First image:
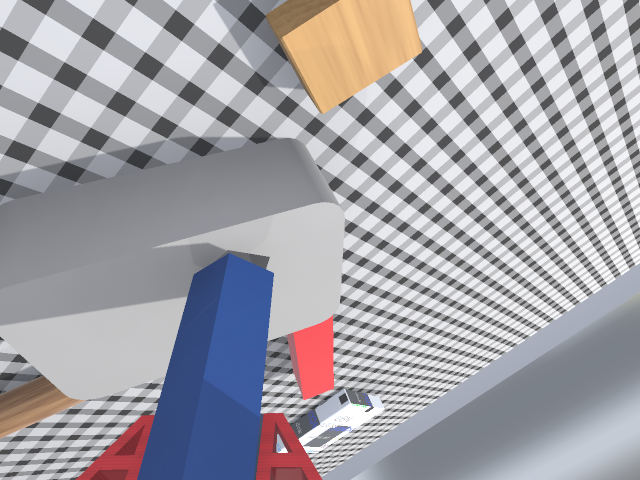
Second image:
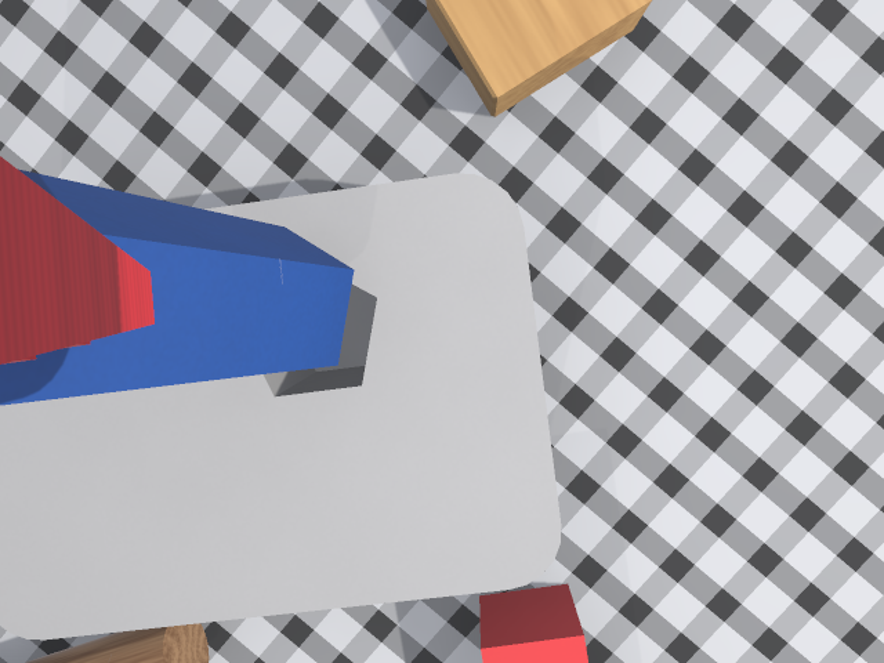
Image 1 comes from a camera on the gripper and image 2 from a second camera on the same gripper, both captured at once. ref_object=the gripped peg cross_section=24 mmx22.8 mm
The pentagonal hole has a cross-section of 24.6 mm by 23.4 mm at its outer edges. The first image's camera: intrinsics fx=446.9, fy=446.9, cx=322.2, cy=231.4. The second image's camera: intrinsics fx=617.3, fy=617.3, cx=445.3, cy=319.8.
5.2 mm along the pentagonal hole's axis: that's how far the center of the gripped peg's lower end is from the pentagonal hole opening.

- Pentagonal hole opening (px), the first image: (234, 275)
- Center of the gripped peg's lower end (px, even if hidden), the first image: (236, 279)
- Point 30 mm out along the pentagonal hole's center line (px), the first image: (259, 357)
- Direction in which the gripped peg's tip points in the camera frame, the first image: [-0.01, -0.67, 0.74]
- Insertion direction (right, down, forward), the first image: [-0.36, -0.70, 0.62]
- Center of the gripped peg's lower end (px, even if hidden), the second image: (296, 305)
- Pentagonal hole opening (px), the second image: (309, 330)
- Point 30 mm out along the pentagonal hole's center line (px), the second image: (243, 351)
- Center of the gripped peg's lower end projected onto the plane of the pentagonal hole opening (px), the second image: (305, 304)
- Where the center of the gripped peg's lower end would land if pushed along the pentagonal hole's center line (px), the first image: (232, 266)
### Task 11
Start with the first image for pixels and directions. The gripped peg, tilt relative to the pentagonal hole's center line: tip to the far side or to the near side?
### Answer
Far side
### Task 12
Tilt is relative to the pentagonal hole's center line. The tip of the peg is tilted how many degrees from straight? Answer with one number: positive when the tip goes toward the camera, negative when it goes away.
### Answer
-8°
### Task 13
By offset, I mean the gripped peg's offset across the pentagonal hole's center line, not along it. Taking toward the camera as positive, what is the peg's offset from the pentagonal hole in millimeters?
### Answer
4.5 mm
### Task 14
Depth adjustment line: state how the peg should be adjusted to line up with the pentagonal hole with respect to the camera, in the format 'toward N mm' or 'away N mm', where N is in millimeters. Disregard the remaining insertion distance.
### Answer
away 4.5 mm
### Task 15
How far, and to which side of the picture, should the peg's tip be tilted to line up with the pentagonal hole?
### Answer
20° to the left
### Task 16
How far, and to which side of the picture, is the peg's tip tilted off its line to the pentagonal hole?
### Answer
20° to the right
